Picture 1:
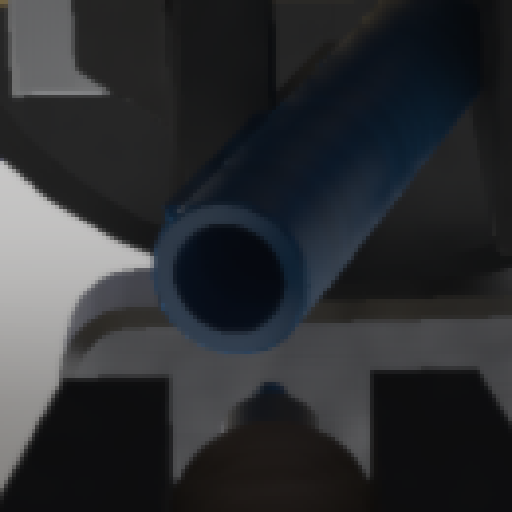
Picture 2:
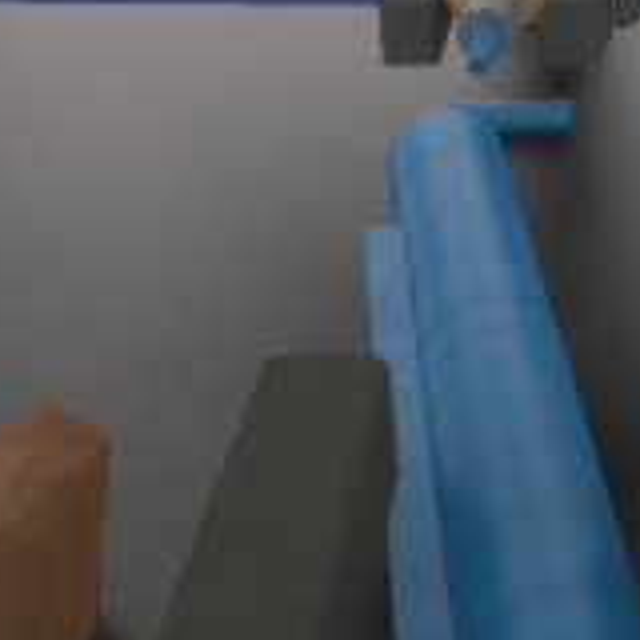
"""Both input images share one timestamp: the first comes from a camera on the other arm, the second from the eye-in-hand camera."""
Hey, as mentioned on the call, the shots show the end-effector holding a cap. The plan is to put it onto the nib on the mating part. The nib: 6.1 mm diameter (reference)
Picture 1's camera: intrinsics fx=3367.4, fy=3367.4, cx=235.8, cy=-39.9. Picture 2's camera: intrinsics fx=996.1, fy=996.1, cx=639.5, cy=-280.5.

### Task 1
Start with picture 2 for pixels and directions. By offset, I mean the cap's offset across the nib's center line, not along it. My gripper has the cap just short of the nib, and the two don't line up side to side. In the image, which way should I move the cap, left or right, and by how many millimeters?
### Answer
Right, 1 mm
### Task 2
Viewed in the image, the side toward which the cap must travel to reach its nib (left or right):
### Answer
Right
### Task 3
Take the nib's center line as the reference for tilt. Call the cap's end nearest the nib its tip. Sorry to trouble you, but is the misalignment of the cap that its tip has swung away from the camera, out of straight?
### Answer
Yes
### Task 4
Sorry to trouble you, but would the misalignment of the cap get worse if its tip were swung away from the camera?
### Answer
Yes
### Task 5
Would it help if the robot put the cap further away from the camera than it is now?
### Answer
No
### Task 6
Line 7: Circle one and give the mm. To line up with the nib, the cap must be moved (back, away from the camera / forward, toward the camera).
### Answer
Forward, toward the camera, 5 mm
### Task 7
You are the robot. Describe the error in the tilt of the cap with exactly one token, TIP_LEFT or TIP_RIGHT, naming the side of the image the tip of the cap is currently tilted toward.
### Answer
TIP_LEFT
